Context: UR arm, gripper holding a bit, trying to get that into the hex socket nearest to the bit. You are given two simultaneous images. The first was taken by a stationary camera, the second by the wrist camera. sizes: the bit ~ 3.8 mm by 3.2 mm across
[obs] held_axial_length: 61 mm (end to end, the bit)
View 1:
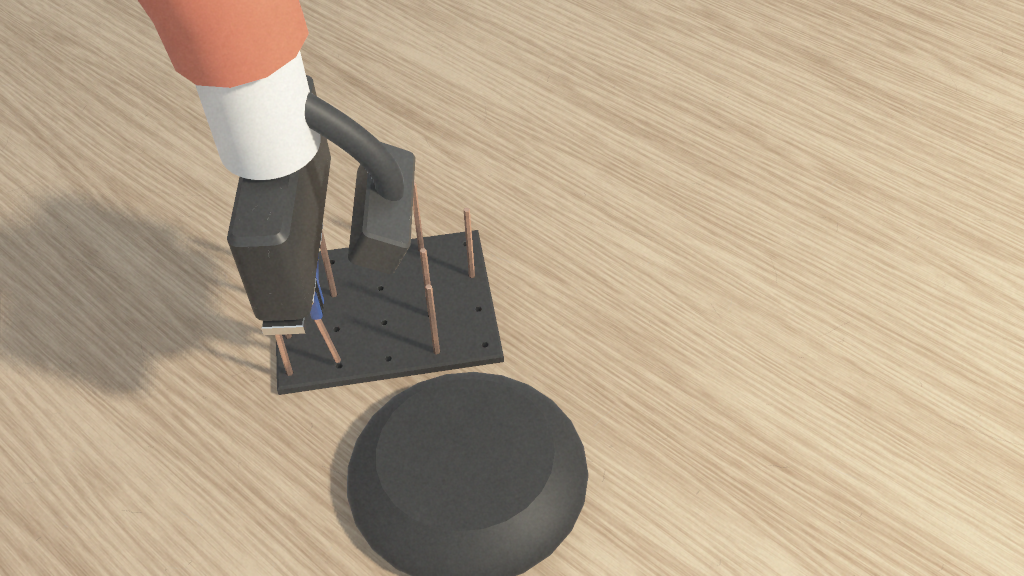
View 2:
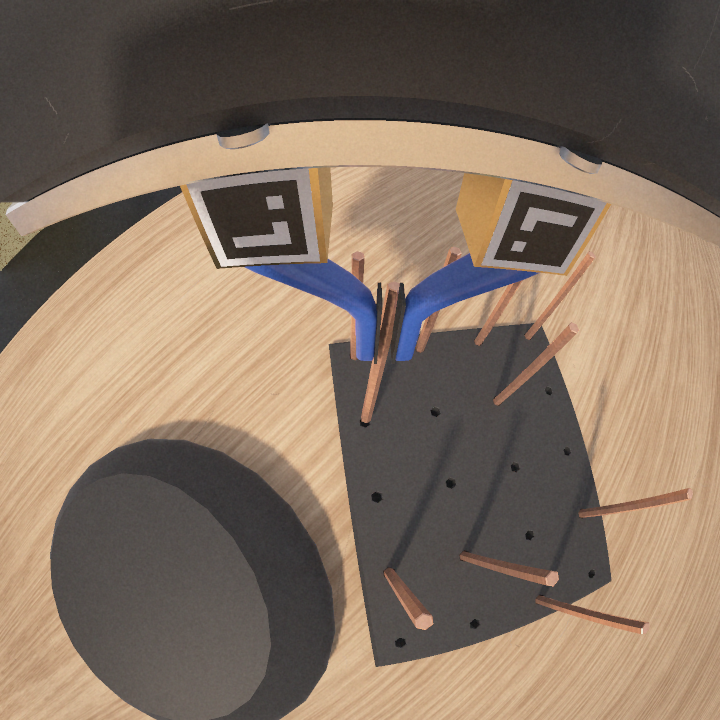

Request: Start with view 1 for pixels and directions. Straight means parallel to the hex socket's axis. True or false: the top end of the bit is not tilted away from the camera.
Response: False
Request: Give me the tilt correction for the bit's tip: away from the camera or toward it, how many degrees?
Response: Away from the camera, 6°
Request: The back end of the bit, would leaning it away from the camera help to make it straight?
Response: No
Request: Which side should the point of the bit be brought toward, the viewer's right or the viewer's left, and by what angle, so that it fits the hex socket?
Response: The viewer's left, 9°
